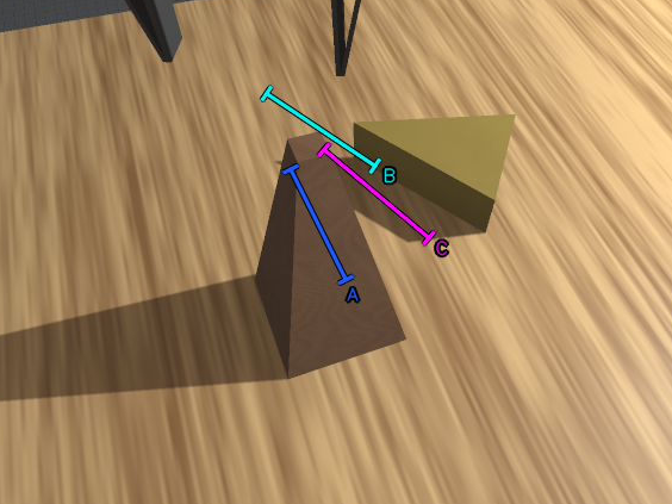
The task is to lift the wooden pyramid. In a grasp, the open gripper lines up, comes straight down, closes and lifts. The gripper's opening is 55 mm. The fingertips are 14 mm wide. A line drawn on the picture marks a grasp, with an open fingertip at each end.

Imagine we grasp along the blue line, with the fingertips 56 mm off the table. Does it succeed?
Yes.
